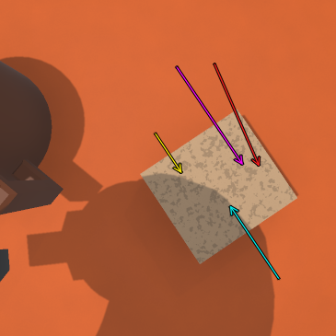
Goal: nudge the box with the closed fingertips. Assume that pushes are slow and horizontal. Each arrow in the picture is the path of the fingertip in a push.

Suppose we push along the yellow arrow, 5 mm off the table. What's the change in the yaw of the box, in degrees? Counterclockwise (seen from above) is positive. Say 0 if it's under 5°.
13
